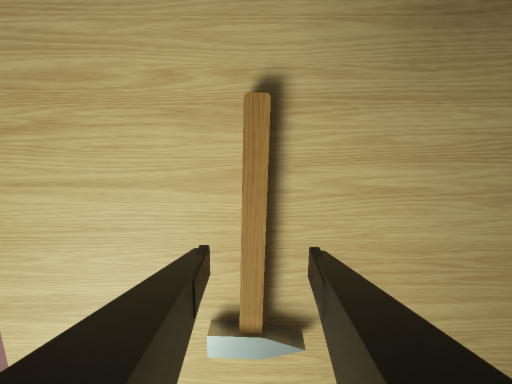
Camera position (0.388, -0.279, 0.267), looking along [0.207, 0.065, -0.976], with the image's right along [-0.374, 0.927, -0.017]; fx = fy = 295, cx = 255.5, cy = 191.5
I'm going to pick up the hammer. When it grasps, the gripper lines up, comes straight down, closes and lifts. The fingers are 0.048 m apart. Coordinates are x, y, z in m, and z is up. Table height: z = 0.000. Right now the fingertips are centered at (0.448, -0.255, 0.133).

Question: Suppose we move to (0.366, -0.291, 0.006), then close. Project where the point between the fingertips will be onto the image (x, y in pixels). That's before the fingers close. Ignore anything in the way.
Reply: (257, 96)

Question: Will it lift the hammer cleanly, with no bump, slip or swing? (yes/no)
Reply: no

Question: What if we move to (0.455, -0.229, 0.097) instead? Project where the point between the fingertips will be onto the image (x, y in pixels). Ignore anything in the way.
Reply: (294, 260)

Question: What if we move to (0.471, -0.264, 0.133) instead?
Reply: (226, 293)
